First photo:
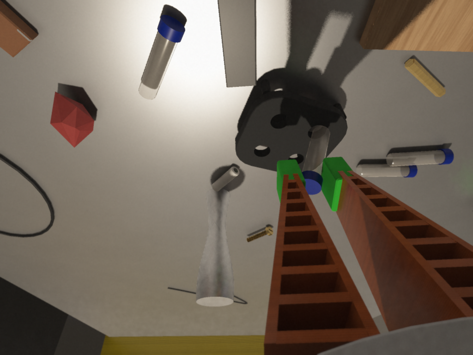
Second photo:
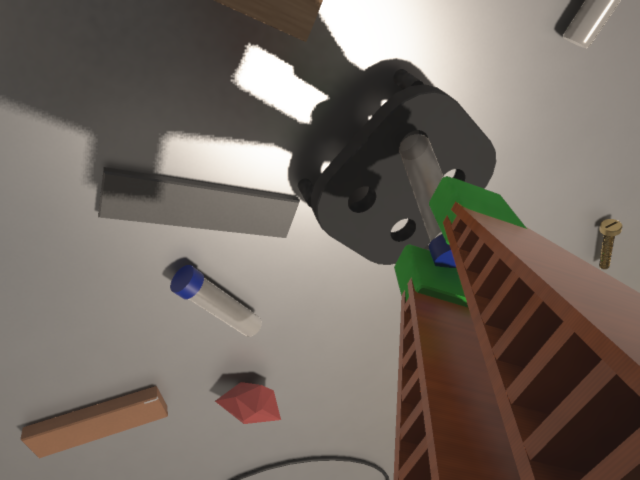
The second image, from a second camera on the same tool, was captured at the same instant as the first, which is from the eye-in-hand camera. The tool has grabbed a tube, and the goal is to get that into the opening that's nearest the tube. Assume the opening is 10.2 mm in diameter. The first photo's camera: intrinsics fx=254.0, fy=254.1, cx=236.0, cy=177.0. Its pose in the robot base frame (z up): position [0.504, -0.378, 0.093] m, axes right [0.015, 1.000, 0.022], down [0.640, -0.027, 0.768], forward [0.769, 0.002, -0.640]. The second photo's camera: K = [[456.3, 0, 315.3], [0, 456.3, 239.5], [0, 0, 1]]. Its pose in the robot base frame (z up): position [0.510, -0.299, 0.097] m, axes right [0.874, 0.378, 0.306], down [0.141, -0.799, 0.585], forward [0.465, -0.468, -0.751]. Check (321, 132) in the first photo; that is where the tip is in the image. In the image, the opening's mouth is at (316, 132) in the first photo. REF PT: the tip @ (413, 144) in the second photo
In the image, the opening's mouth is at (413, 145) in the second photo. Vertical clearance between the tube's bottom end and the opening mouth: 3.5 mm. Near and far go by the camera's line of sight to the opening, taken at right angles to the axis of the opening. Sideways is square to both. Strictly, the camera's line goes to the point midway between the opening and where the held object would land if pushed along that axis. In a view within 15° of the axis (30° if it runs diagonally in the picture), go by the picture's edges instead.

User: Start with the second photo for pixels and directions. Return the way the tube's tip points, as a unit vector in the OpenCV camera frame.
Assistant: [-0.16, -0.84, 0.52]

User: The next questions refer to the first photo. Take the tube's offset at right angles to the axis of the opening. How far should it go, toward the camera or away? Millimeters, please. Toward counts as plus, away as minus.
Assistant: -2.2 mm

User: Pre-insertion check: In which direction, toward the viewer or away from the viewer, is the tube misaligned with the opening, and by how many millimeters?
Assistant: Toward the viewer, 2.2 mm

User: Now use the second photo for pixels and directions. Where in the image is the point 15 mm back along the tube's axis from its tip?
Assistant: (427, 182)

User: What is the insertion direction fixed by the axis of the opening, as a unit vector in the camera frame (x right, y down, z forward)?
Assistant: [-0.31, -0.58, 0.75]

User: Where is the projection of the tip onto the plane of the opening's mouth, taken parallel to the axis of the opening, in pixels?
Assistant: (408, 139)

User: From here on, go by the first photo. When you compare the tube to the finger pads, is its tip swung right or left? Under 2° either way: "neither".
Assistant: right

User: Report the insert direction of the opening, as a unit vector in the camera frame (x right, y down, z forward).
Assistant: [-0.02, -0.77, 0.64]

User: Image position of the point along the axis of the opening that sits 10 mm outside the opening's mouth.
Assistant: (320, 144)

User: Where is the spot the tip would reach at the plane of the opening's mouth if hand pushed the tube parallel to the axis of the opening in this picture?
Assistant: (320, 128)

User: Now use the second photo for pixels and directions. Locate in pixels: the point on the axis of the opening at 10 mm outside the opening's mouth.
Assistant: (429, 159)

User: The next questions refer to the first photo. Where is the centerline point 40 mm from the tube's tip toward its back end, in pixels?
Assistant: (309, 185)

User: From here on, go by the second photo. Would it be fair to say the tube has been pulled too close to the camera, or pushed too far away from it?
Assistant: pulled
